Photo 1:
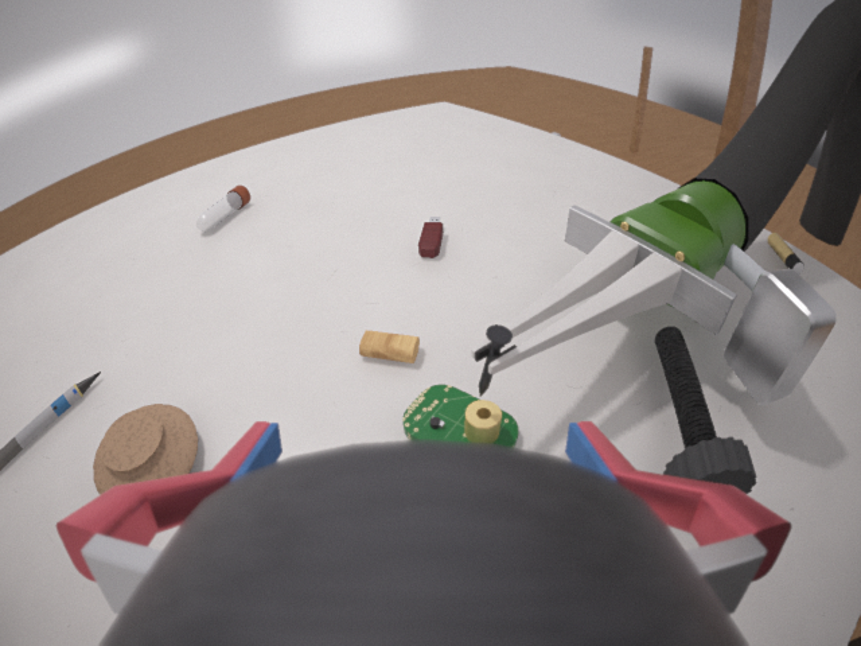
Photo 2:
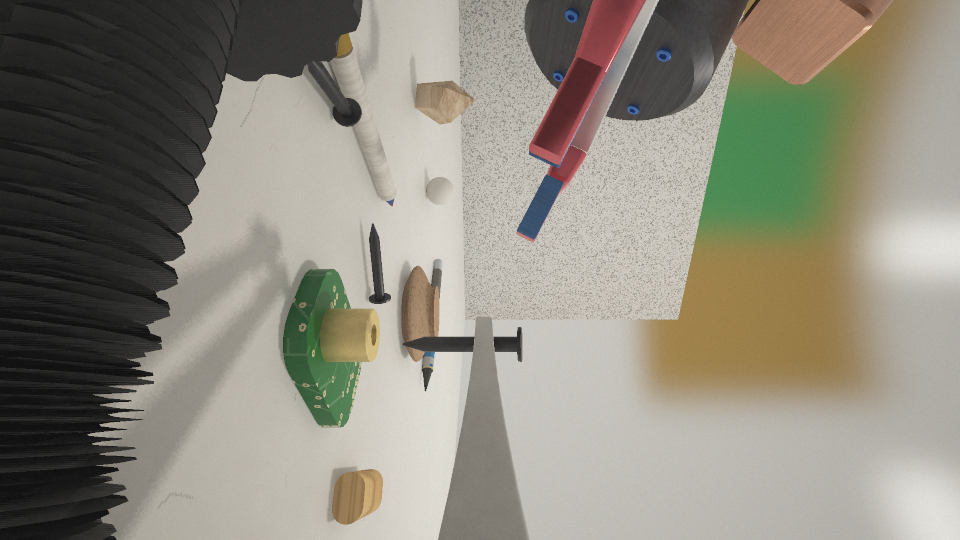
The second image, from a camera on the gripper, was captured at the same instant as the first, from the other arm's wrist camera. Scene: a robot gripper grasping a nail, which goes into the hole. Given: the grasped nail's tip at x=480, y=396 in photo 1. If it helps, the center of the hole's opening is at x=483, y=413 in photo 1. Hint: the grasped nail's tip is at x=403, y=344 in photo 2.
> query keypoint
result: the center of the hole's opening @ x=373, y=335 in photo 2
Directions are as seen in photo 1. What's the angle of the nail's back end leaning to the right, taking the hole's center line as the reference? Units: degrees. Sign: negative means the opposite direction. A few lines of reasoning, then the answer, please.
Tip at x=480, y=396
30 mm back along its center line: x=497, y=342
If it were straight, that would be at x=485, y=342
The difference has a component of 11.8 px to the right
At about 2.8 px/mm, that's 11.8 / 2.8 = 4.2 mm
Its back end leans asin(4.2 / 30) = 8° that way, so its tip points to the left
=> 8
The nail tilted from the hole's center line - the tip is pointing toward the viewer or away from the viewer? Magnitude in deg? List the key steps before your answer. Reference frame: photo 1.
If it were straight, the nail would be seen about 40° from end-on
It's seen about 42° from end-on
Its back end leans 42 - 40 = 2° away from the viewer, so its tip points toward the viewer
=> Toward, 2°
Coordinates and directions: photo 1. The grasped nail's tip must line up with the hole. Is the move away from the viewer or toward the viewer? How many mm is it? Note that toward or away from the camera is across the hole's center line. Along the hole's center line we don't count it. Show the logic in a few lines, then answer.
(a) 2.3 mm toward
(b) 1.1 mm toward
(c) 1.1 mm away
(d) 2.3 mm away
Photo 1: tip at x=480, y=396, hole at x=483, y=413
Photo 2: tip at x=403, y=344, hole at x=373, y=335
Let g be the gap along the axis, d the offset away from photo 1's camera, and s the offset to the right in photo 1
s ≈ -2.1 mm
In photo 1 it looks 6.7 mm out along the axis: 0.61 g + 0.79 d + 0.01 s = 6.7
In photo 2 it looks 8.2 mm out along the axis: 0.97 g - 0.05 d - 0.23 s = 8.2
Solving: g = 8.1 mm, d = 2.3 mm
=> a
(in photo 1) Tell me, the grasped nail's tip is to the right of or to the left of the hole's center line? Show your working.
Tip at x=480, y=396, hole at x=483, y=413
Gap along the axis ≈ 8.1 mm
Pushed straight in, it lands at x=479, y=408
Its miss has a component of 5.1 px to the left
Scale that way ≈ 2.4 px/mm
Offset = 5.1 / 2.4 = 2.1 mm
=> Left
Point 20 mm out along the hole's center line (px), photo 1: x=487, y=381
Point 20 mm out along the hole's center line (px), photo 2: x=443, y=335
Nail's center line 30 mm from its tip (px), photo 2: x=506, y=344
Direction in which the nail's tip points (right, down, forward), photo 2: [-0.99, 0.02, 0.14]
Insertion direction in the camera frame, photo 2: [-1.00, 0.00, 0.00]
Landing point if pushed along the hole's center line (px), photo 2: x=375, y=344
